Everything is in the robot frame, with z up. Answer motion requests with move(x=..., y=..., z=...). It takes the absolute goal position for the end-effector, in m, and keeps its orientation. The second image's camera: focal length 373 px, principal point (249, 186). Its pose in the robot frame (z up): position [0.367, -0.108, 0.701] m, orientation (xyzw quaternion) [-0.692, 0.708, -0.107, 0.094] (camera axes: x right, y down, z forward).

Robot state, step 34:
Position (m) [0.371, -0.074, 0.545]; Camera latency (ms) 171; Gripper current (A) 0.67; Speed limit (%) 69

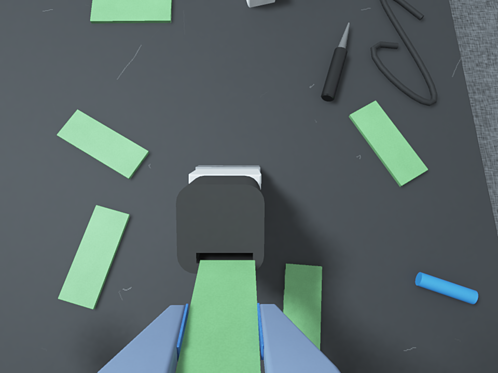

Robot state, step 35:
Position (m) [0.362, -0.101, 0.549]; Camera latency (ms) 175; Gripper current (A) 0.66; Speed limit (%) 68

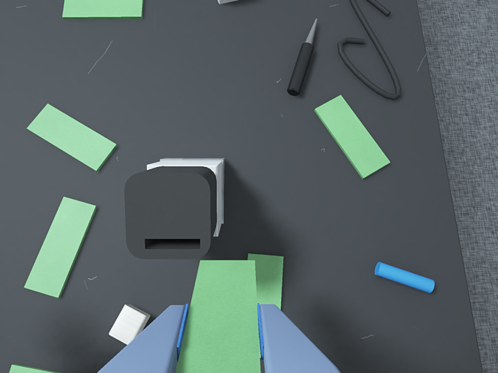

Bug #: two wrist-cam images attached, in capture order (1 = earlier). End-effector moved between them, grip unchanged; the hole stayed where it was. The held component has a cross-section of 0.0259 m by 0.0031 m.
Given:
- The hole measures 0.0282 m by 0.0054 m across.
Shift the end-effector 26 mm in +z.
move(x=0.362, y=-0.101, z=0.575)
